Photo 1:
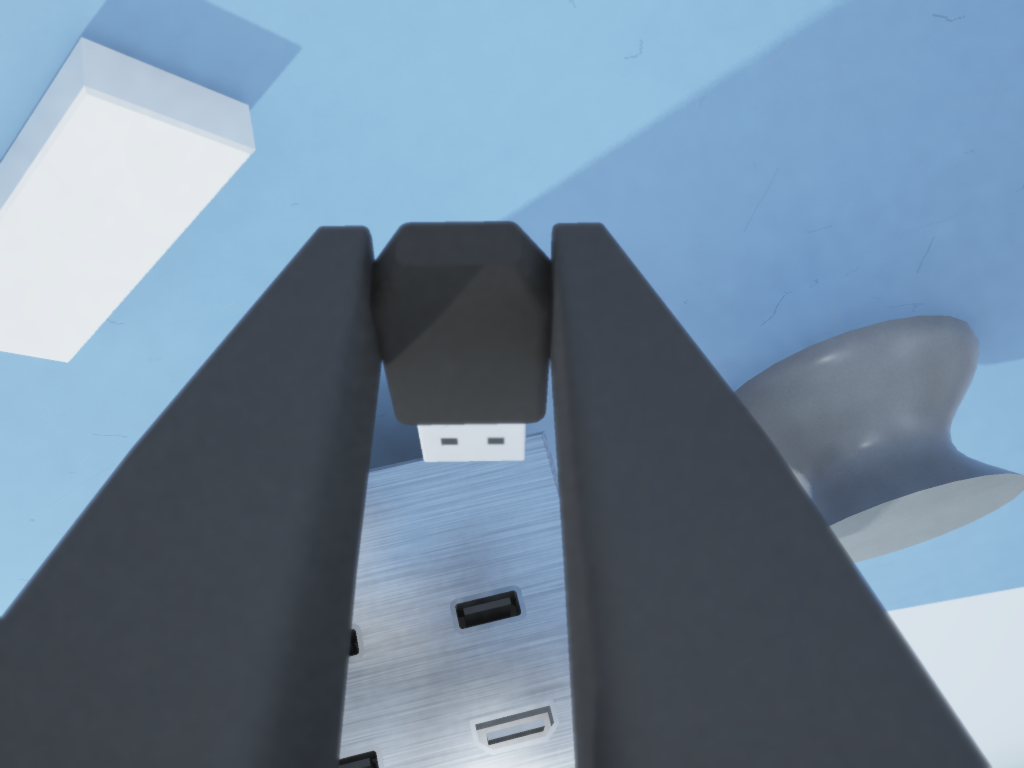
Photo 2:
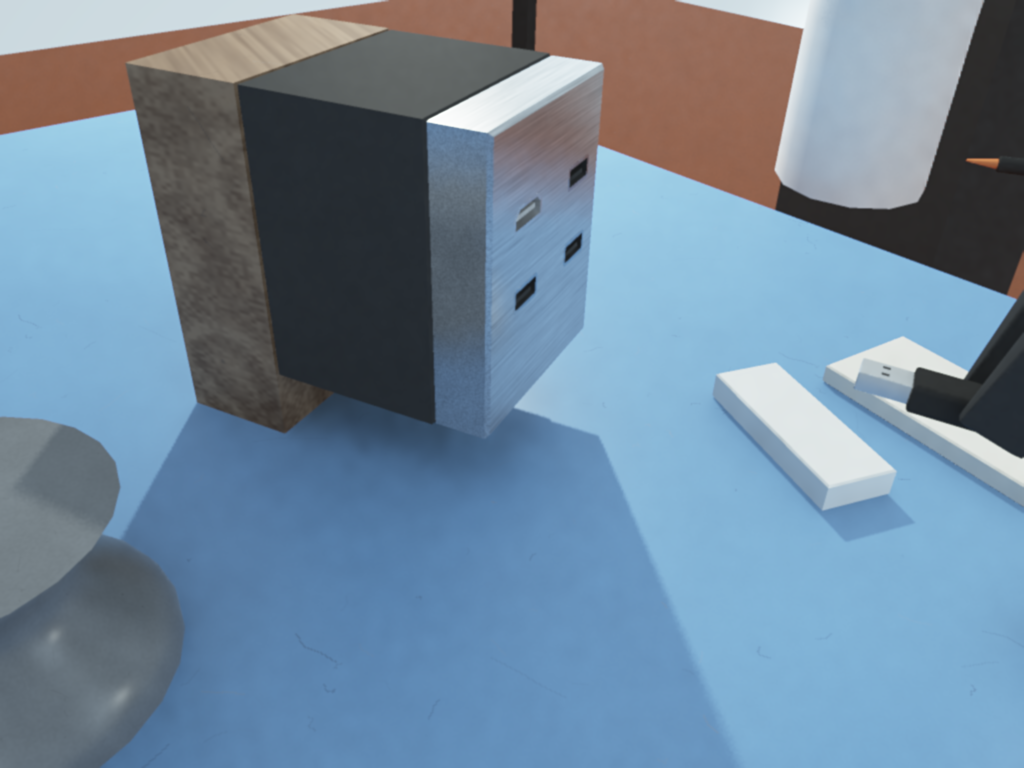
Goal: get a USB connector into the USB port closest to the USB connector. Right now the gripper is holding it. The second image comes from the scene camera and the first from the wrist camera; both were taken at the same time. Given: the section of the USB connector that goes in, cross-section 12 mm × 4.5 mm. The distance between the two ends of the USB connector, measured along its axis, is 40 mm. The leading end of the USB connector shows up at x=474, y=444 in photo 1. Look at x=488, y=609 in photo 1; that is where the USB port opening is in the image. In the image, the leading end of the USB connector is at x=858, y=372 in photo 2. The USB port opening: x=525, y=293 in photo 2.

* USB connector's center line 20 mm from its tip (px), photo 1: x=467, y=360
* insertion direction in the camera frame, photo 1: [-0.01, 0.46, 0.89]
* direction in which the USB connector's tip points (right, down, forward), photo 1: [0.00, 0.49, 0.87]
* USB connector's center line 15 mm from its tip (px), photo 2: x=924, y=392
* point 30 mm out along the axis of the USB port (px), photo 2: x=629, y=320
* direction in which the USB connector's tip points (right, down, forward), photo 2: [-0.89, -0.30, 0.33]
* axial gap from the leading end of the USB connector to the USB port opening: 86.9 mm
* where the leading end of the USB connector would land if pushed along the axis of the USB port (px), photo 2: x=527, y=289
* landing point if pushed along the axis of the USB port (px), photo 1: x=483, y=614
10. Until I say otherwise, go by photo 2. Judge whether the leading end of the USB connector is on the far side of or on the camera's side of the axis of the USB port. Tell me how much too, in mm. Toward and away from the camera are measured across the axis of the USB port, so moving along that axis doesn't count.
0.5 mm to the far side
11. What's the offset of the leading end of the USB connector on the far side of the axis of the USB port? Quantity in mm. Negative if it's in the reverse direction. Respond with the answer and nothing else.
0.5
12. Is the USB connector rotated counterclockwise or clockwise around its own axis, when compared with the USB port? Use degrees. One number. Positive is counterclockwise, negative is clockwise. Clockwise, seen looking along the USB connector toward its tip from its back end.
-12.8
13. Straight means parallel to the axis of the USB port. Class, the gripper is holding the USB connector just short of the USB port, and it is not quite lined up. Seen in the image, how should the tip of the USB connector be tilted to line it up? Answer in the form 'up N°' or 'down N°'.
down 2.1°
